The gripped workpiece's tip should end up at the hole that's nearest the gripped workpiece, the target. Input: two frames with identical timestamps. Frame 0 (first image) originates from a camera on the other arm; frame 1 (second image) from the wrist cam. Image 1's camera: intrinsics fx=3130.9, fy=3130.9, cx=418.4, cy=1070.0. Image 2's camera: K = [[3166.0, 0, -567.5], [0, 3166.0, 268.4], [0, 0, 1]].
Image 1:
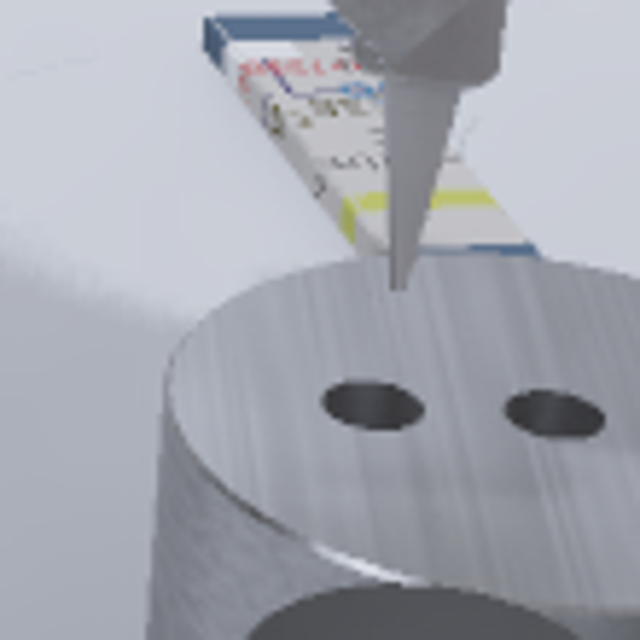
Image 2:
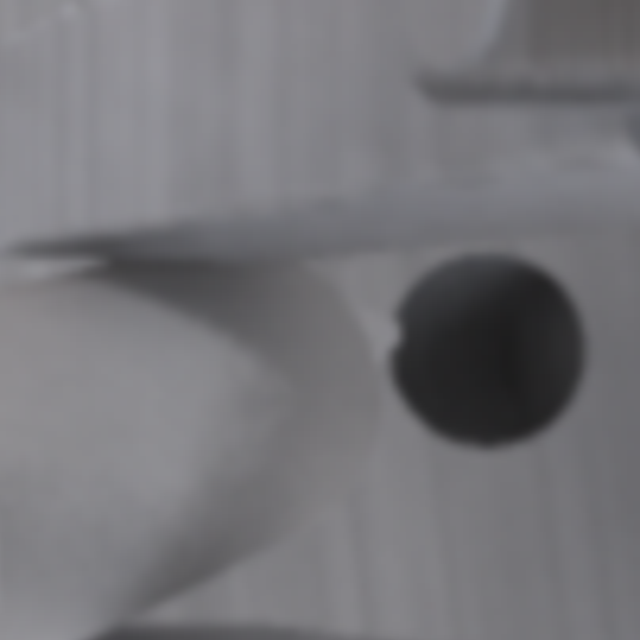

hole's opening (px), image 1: [372, 405]
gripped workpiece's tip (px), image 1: [398, 289]
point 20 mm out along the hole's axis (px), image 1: [395, 216]
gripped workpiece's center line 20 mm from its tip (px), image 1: [423, 79]
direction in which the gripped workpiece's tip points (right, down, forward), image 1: [-0.12, 0.86, 0.50]
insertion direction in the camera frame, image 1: [-0.11, 0.77, 0.63]
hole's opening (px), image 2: [485, 350]
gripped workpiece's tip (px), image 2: [384, 331]
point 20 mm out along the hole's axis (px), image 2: [359, 337]
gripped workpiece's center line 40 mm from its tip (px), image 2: [53, 456]
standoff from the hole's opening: 12.9 mm
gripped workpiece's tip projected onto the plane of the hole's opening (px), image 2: [464, 339]
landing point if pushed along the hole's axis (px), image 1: [383, 409]
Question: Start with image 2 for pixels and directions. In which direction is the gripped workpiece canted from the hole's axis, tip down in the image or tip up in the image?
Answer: up
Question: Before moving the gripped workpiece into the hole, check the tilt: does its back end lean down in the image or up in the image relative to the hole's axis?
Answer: down
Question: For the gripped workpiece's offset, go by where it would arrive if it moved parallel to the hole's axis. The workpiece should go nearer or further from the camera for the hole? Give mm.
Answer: Nearer, 1.2 mm.
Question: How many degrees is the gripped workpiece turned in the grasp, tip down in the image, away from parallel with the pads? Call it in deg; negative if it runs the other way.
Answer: -9
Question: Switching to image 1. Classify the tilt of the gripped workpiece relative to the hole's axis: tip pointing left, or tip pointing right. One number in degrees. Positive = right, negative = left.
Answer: 0
